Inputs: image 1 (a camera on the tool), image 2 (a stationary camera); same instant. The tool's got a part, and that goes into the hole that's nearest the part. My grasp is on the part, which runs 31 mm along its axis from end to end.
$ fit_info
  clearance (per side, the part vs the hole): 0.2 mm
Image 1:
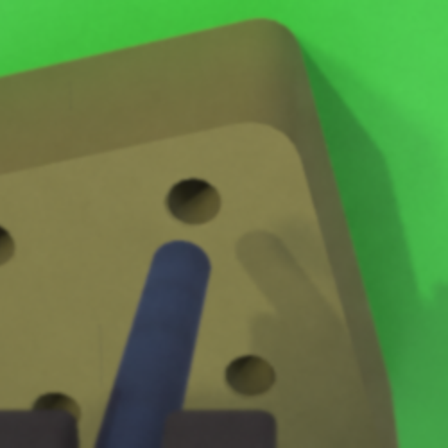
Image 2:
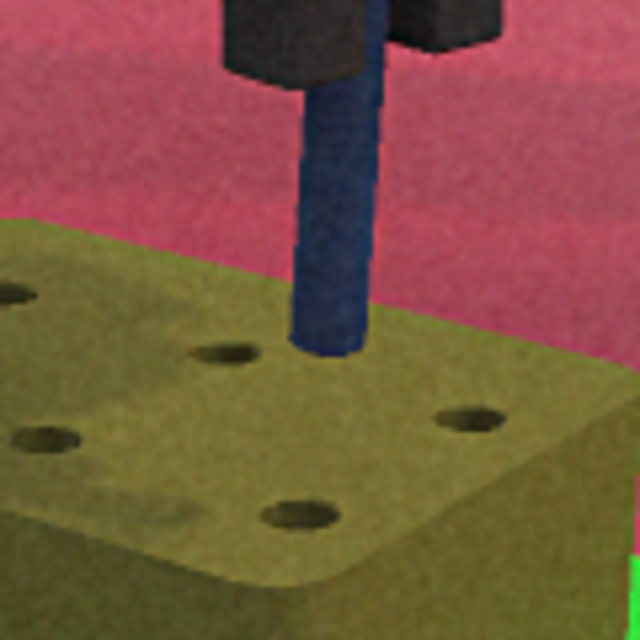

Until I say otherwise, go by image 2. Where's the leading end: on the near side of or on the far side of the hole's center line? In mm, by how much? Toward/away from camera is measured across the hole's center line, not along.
near side, 3.2 mm
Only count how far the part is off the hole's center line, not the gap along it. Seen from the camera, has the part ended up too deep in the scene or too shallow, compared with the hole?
Too shallow
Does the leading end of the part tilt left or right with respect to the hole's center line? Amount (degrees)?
left, 2°
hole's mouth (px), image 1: x=193, y=203
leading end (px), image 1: x=182, y=263
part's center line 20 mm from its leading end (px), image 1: x=136, y=439
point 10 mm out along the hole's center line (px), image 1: x=182, y=261
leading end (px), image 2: x=327, y=345
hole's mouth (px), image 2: x=298, y=512
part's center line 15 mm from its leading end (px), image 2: x=339, y=151
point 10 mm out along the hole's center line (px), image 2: x=301, y=392
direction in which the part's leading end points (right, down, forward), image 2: [-0.06, 0.93, 0.37]
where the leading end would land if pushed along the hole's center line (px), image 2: x=322, y=530
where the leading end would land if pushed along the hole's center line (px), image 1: x=199, y=175
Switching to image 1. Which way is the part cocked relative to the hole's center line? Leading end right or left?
right
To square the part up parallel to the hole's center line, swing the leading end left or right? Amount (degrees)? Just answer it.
left, 2°
